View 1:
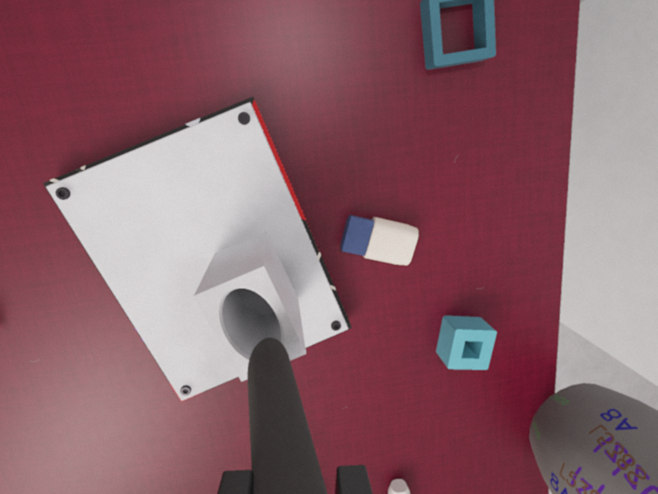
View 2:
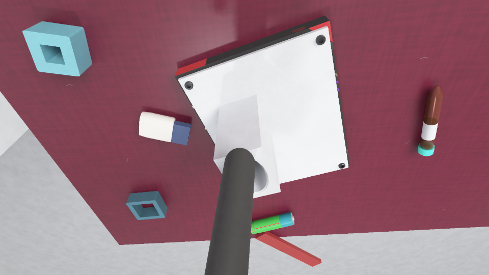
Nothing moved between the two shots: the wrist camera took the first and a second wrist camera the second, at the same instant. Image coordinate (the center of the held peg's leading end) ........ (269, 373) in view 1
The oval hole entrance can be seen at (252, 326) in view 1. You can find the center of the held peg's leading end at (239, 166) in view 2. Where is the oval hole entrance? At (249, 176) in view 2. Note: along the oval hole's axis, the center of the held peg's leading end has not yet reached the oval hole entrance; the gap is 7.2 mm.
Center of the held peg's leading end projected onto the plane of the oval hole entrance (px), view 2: (239, 156)
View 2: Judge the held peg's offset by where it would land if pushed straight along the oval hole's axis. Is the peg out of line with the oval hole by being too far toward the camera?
Yes
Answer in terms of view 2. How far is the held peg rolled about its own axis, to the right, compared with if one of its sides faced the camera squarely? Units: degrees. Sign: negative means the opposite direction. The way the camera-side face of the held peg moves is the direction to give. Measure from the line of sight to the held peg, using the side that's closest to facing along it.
-1
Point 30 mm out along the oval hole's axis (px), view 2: (250, 222)
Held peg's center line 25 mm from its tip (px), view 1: (275, 410)
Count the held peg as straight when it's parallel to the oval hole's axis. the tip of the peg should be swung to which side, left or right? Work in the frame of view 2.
left
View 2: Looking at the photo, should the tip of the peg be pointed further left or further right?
It should be pointed further left.
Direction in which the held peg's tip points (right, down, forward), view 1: [-0.23, -0.17, 0.96]
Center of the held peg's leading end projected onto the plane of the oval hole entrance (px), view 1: (269, 363)
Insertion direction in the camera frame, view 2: [-0.01, -0.64, 0.77]
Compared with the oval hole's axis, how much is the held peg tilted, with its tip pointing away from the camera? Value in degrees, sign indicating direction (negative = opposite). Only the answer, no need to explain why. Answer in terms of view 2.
-5
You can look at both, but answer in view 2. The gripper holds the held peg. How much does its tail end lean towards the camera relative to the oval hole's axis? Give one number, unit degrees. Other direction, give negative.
-5
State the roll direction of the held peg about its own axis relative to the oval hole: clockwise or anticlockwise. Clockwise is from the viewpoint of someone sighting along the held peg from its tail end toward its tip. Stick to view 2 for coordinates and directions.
Clockwise
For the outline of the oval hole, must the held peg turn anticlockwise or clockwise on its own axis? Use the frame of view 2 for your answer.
Anticlockwise
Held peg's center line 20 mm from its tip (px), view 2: (235, 199)
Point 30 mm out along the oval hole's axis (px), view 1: (247, 370)
